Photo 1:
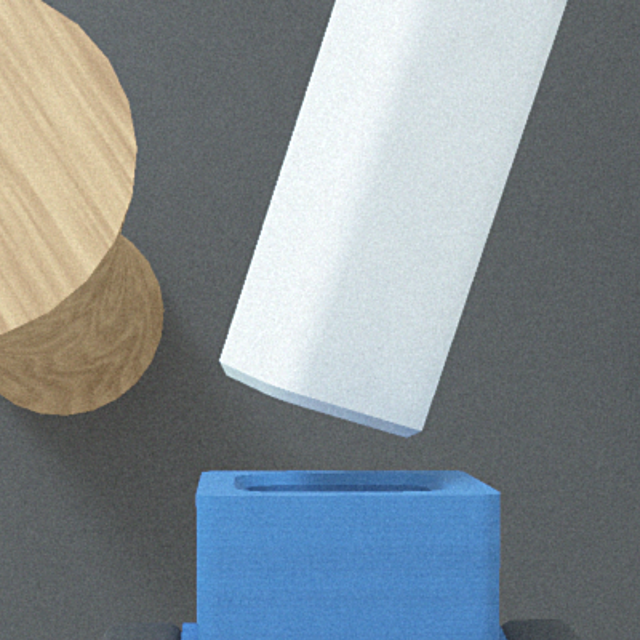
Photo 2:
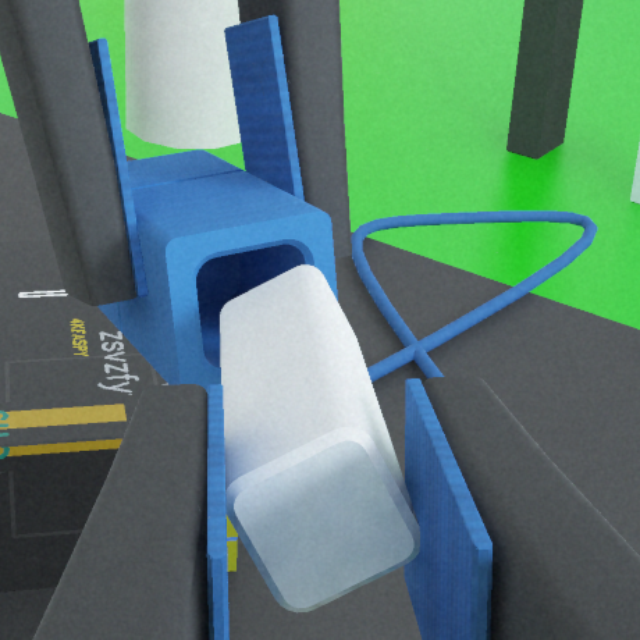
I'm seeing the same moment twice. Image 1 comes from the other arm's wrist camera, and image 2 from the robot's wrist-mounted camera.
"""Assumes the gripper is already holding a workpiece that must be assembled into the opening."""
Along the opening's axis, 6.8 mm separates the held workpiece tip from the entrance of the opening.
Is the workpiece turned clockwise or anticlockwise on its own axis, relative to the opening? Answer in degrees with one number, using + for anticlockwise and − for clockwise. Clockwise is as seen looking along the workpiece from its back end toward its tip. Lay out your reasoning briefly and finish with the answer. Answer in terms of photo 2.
Across its tip, its midline runs from [245, 352] to [333, 307]
Matched to the opening, that would run from [239, 335] to [338, 324]
So it's rolled about 22° anticlockwise
Answer: 22

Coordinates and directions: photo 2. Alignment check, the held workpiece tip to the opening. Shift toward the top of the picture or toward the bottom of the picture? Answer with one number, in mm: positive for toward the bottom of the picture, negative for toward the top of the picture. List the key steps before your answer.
Tip at [288, 330], opening at [257, 308]
Gap along the axis ≈ 6.8 mm
Pushed straight in, it lands at [271, 317]
Its miss has a component of 10.3 px toward the bottom of the picture
Scale that way ≈ 6.6 px/mm
Offset = 10.3 / 6.6 = 1.6 mm
Answer: -1.6

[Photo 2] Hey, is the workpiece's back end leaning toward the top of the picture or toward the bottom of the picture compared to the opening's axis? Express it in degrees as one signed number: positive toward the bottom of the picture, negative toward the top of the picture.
0

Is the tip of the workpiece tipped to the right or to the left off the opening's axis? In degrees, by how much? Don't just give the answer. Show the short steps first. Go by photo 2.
Tip at [288, 330]
50 mm back along its center line: [314, 469]
If it were straight, that would be at [457, 457]
The difference has a component of 134.1 px to the left
At about 8.52 px/mm, that's 134.1 / 8.52 = 15.7 mm
Its back end leans asin(15.7 / 50) = 18° that way, so its tip points to the right
Answer: 18° right

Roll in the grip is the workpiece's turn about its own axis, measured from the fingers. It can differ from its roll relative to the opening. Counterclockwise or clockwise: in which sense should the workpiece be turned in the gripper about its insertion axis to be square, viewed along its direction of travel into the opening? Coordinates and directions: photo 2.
Clockwise
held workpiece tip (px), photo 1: [315, 405]
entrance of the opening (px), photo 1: [340, 481]
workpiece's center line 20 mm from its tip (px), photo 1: [385, 193]
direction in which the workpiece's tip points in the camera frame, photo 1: [-0.31, 0.95, 0.10]
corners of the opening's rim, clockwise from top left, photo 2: [195, 263], [306, 241], [315, 351], [208, 375]
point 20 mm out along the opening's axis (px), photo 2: [309, 348]
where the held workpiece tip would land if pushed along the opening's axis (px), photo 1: [315, 480]
